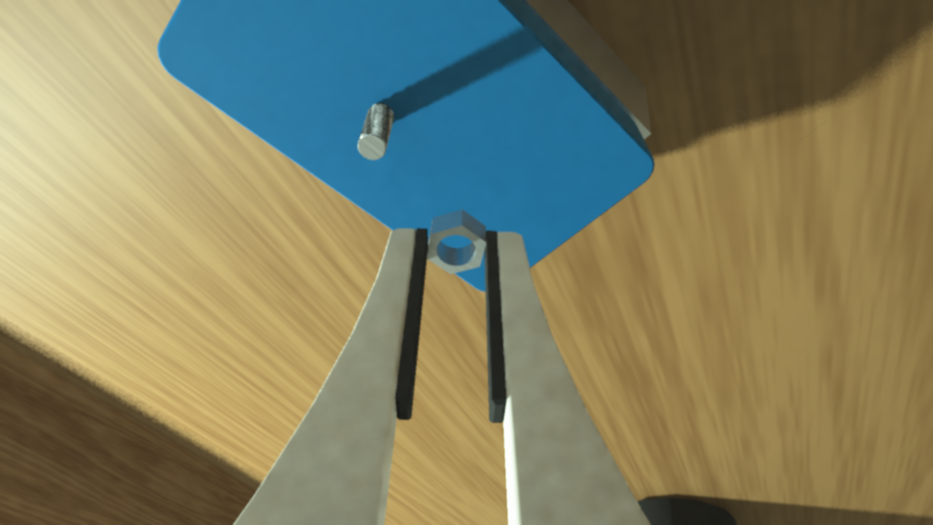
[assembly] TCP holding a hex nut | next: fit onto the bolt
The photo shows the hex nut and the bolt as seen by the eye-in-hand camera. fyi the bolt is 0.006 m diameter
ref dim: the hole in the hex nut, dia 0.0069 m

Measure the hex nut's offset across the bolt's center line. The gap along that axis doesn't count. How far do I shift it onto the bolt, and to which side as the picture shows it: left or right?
19 mm to the left

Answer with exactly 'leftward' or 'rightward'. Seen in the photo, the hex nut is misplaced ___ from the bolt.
rightward

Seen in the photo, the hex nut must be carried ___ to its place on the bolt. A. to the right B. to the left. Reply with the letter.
B

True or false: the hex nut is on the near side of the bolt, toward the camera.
False
